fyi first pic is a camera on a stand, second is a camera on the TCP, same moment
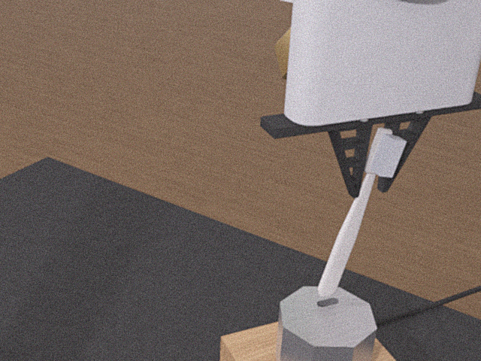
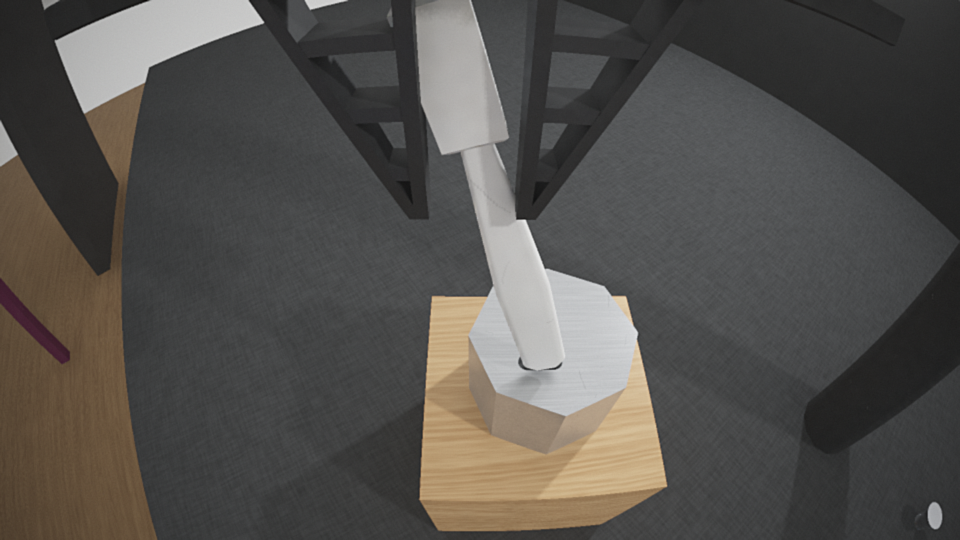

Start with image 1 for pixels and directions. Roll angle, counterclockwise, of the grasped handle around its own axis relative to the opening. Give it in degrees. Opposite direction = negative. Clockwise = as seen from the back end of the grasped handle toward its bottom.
2
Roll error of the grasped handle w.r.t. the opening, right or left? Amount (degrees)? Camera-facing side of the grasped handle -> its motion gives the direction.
2° right
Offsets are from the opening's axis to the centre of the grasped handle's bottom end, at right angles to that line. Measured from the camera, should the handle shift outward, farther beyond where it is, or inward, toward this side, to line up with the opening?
Inward
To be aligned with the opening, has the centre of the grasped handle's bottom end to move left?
no
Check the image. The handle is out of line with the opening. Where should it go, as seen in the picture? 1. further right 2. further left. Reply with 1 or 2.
1
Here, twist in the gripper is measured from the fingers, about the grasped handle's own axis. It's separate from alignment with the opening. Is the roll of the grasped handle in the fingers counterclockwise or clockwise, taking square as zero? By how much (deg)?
2° counterclockwise
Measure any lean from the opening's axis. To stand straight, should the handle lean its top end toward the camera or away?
toward
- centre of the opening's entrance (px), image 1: (327, 302)
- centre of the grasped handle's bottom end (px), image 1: (324, 295)
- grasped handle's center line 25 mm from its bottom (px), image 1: (338, 258)
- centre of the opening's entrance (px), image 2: (540, 361)
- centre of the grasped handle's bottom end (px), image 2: (545, 364)
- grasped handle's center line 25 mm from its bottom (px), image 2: (532, 321)
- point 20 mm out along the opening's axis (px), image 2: (550, 326)
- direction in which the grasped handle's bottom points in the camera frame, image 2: [0.26, 0.63, 0.73]
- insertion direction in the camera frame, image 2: [-0.01, 0.67, 0.75]
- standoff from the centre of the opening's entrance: 3 mm
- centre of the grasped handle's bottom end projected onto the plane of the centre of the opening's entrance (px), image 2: (544, 370)
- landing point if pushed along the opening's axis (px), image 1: (324, 299)
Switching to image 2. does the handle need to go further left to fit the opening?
yes
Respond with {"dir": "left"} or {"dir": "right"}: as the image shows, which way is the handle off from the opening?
{"dir": "right"}
